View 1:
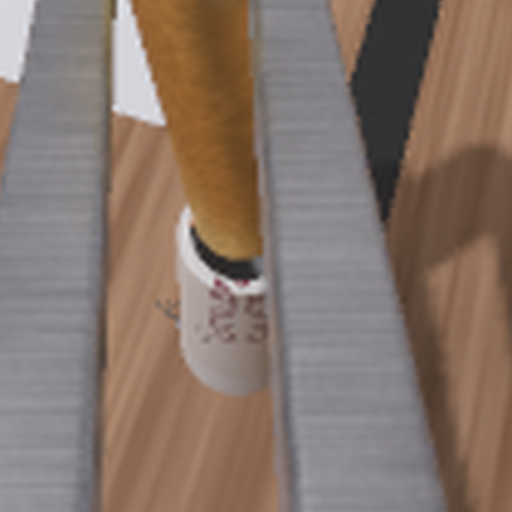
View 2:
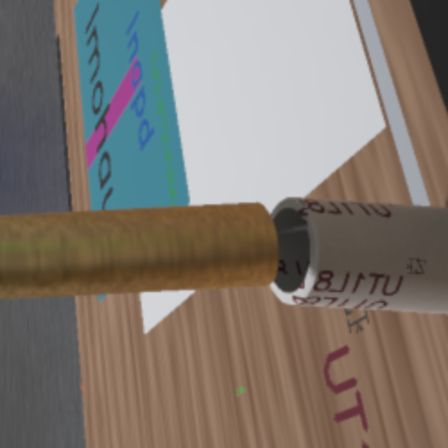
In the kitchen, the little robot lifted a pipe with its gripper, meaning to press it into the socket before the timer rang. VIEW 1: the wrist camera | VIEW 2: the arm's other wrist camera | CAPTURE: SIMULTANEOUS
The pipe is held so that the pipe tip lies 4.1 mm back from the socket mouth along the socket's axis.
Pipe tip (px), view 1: [242, 211]
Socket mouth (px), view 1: [241, 233]
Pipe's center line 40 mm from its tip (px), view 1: [200, 34]
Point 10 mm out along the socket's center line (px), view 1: [242, 193]
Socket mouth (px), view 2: [287, 250]
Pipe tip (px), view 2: [260, 243]
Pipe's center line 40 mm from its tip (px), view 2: [8, 256]
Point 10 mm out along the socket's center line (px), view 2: [225, 246]
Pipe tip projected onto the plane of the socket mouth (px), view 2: [286, 245]
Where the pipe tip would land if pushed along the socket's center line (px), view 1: [242, 227]

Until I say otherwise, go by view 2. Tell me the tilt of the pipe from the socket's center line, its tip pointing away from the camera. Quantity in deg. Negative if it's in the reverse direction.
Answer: -5

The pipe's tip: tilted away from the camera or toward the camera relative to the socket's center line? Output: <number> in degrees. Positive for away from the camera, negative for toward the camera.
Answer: -5

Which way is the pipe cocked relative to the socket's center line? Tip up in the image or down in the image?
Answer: Up

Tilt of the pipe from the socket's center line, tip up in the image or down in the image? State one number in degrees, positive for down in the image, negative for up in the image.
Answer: -7
